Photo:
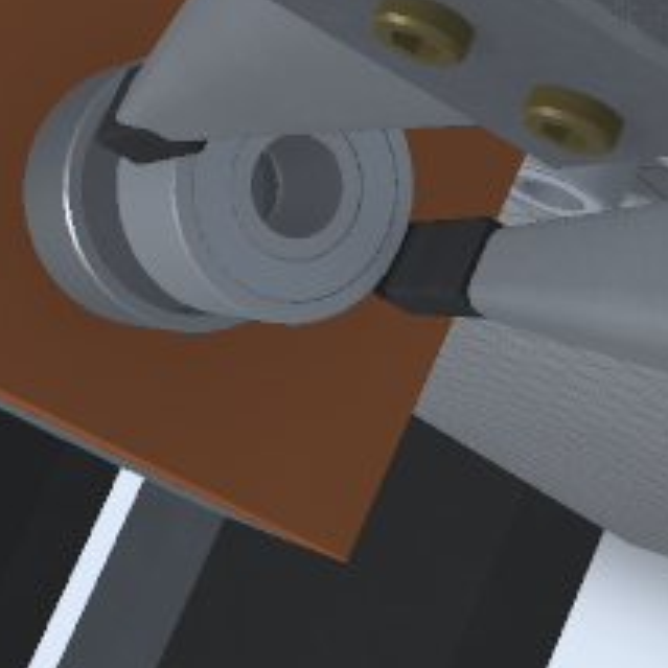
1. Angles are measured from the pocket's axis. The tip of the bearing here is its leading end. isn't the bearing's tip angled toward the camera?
yes
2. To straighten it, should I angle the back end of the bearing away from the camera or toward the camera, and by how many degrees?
Toward the camera, 4 degrees
